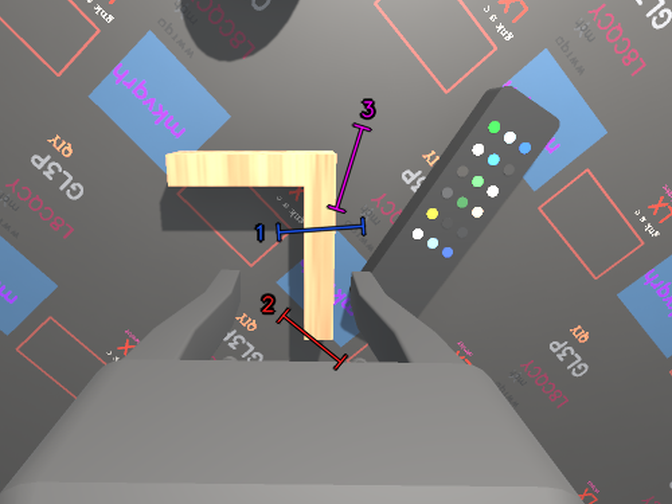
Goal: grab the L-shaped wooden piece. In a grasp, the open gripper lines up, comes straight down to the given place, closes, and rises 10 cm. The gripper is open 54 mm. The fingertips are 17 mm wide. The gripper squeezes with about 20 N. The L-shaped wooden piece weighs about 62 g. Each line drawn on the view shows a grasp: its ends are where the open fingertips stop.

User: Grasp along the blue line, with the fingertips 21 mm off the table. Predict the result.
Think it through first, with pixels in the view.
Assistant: Open fingertips: [278, 232] and [363, 226]
Way in: clear.
The fingers overlap it by 5 mm from their tips.
Width at the pads: 19 mm
Once gripped, the pads press on it head-on.
Weight: about 62 g
Center of mass: [287, 215], 22 mm horizontally from the middle of where it's gripped
The pads can hold that.
Answer: It's held firmly, and lifts cleanly.
